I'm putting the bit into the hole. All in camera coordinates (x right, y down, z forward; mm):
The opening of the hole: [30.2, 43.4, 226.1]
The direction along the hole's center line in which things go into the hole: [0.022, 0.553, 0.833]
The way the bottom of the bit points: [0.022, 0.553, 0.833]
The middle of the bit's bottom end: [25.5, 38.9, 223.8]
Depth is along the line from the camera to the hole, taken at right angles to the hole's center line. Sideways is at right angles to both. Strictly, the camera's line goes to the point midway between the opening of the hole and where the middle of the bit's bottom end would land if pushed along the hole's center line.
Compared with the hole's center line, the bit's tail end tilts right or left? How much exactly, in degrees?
0°
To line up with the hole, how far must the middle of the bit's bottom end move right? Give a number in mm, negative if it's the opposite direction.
5.1
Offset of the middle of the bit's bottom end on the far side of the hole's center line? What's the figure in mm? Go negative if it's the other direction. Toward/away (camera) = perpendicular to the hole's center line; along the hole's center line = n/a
1.2
